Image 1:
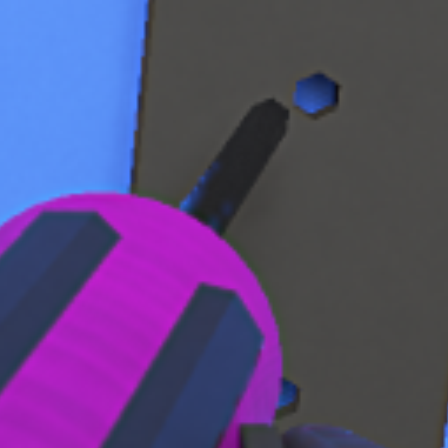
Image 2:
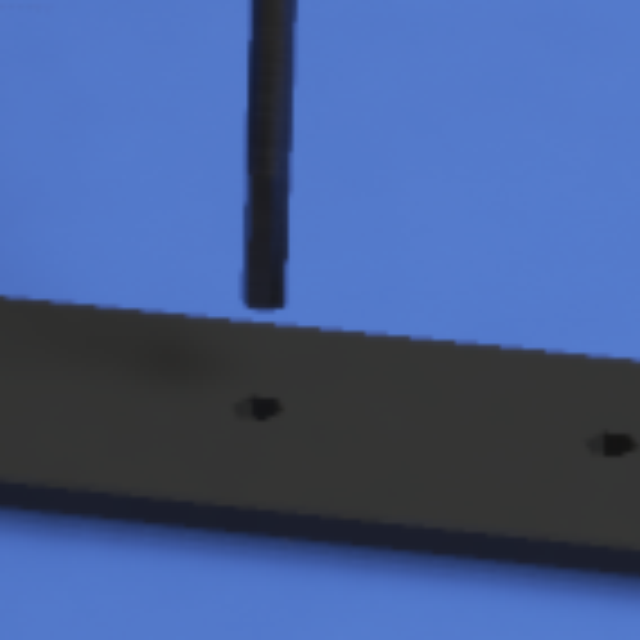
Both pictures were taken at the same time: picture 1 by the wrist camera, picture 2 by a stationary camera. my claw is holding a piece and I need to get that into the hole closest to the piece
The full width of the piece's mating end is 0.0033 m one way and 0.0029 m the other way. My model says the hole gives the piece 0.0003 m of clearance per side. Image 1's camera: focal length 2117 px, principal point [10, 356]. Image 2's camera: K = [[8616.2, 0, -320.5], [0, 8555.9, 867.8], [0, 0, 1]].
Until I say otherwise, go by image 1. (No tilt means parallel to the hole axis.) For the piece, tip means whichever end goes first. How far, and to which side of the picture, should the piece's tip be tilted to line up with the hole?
14.2° to the left
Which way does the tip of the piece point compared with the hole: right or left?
Right
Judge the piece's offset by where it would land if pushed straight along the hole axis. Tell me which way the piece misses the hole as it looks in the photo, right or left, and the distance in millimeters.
Left, 4 millimeters
